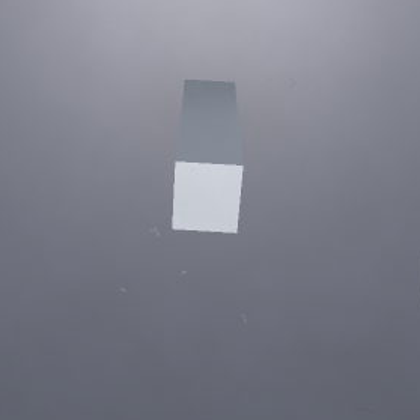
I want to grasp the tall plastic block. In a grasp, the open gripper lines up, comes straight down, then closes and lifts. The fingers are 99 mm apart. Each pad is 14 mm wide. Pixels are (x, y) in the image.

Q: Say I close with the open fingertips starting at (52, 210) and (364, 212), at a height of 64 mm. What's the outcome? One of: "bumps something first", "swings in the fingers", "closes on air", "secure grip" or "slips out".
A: secure grip
